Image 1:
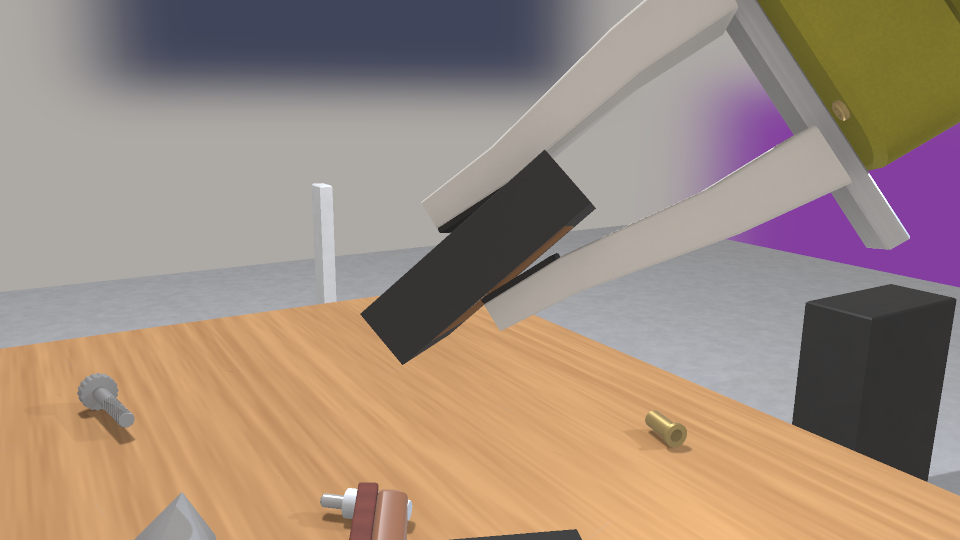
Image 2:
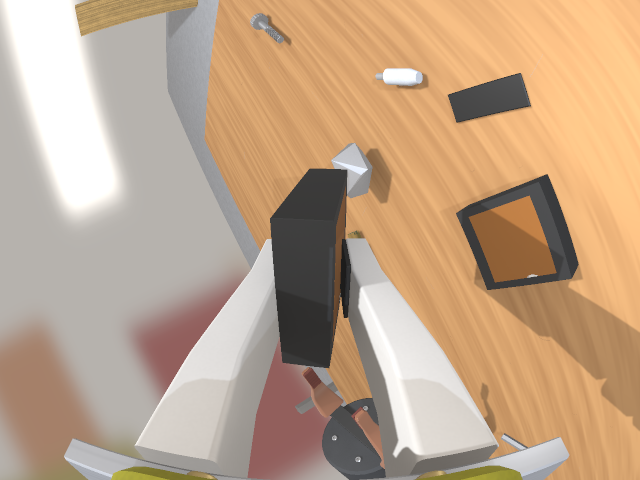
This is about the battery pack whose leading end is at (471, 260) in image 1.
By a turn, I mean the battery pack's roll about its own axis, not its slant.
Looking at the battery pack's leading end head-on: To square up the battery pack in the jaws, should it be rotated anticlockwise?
no
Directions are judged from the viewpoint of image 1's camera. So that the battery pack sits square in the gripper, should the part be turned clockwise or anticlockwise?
clockwise
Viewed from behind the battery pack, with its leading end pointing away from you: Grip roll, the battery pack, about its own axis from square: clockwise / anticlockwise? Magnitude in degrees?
clockwise, 9 degrees
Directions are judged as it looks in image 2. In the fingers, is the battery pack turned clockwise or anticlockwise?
clockwise
